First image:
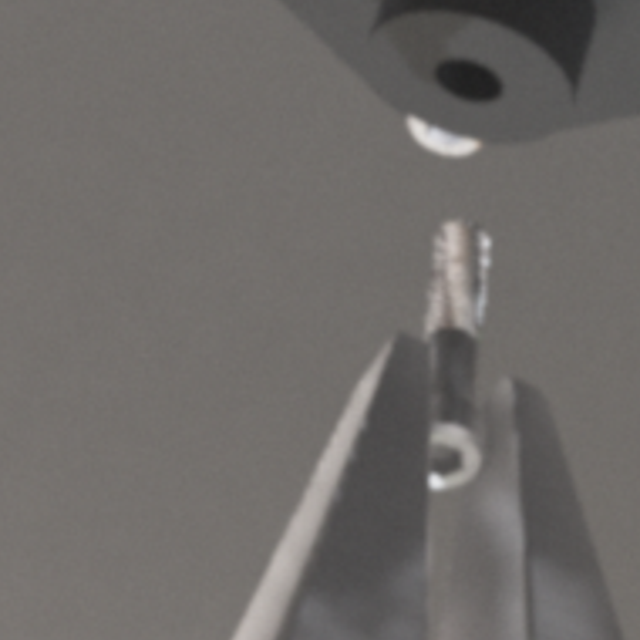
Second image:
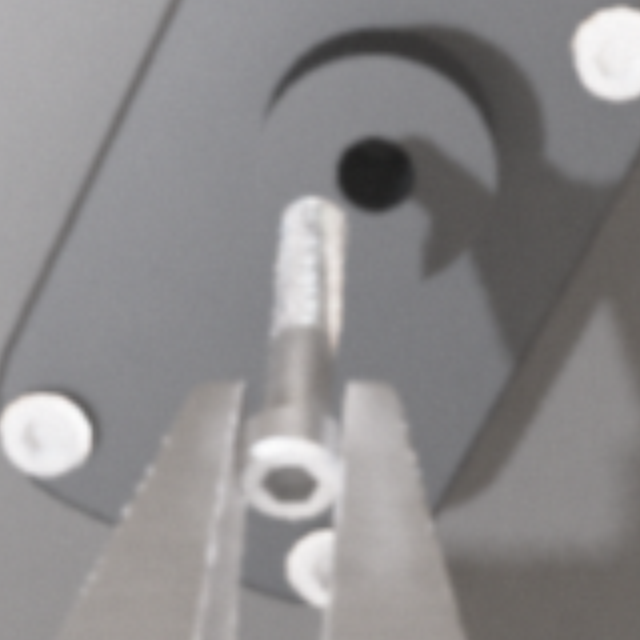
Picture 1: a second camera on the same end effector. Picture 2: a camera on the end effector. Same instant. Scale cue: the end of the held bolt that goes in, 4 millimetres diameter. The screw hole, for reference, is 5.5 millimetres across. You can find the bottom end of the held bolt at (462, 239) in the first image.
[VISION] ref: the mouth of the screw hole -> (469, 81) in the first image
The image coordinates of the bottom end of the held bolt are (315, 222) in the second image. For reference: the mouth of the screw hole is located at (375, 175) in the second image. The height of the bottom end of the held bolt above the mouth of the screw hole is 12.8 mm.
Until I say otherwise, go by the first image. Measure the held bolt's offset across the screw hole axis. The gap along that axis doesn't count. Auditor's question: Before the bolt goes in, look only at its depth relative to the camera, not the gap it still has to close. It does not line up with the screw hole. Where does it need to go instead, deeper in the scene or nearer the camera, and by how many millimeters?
Nearer the camera, 1.6 mm
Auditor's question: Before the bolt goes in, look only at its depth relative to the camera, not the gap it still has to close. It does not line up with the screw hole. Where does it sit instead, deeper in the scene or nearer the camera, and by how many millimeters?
Deeper in the scene, 1.6 mm
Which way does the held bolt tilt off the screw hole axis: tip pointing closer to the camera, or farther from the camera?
Farther
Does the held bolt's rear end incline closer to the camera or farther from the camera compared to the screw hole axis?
Closer
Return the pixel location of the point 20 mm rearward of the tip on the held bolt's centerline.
(443, 426)
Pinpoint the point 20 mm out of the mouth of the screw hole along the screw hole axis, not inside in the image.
(402, 299)
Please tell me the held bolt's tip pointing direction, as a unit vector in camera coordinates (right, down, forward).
[0.00, -0.70, 0.71]
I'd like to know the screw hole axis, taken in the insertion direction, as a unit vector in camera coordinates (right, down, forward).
[0.21, -0.87, 0.45]
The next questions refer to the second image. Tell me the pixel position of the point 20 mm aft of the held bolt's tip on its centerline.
(293, 445)
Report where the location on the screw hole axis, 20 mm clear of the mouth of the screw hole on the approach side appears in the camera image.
(362, 270)
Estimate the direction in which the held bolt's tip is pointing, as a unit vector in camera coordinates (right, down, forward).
[0.00, -0.70, 0.71]
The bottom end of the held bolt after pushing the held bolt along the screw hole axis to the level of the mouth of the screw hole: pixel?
(326, 165)
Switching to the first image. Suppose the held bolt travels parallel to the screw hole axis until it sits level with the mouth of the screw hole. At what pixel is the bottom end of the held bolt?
(502, 103)
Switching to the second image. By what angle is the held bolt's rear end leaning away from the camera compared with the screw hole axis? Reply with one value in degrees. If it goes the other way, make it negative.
21
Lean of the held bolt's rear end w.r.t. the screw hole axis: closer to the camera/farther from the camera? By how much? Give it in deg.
Farther, 21°
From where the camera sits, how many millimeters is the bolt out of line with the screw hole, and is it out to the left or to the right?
3.4 mm, to the left
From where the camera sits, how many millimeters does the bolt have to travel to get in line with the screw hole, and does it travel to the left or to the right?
3.4 mm, to the right
